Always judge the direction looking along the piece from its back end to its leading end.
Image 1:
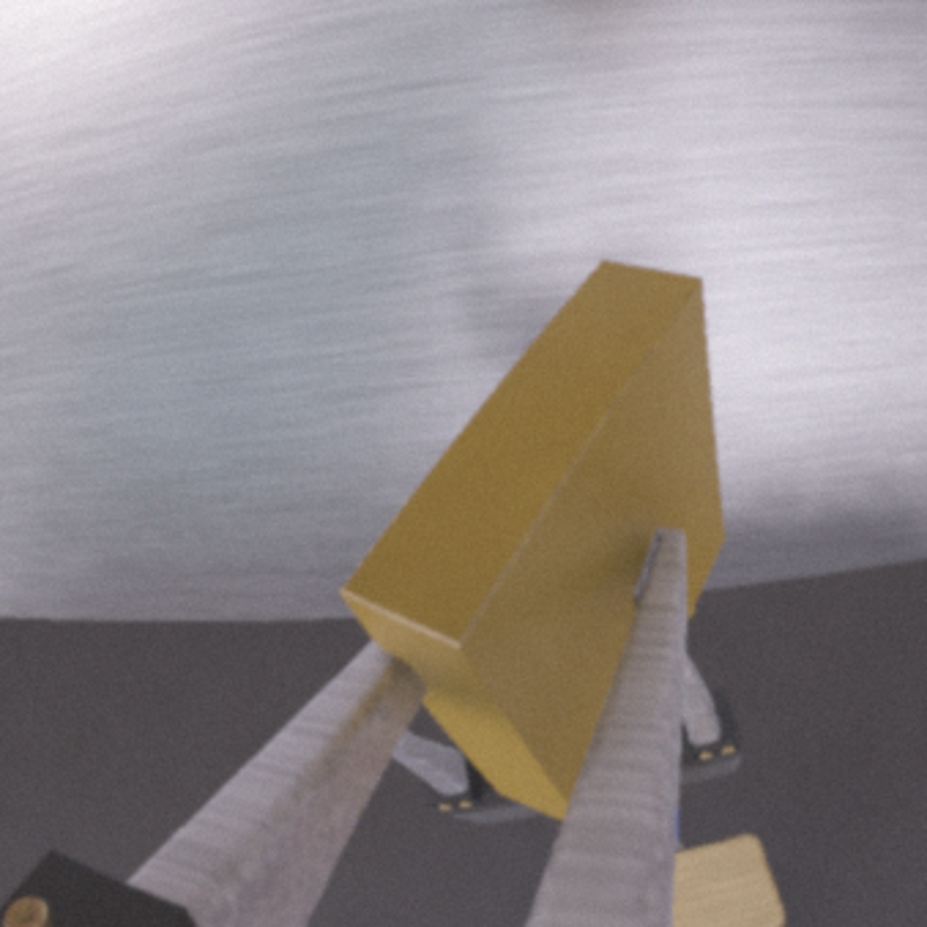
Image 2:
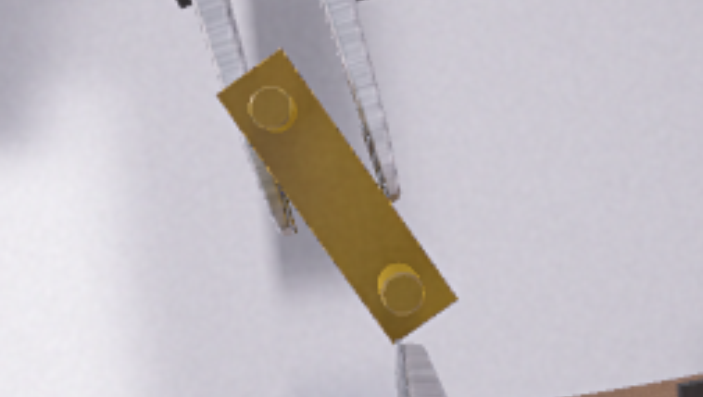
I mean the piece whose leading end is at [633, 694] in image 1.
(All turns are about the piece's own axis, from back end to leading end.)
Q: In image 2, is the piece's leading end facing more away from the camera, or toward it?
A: Toward
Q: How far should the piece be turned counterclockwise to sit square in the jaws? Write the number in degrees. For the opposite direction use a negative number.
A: 17.5
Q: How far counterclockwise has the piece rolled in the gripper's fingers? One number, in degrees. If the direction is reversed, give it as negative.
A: -17.5
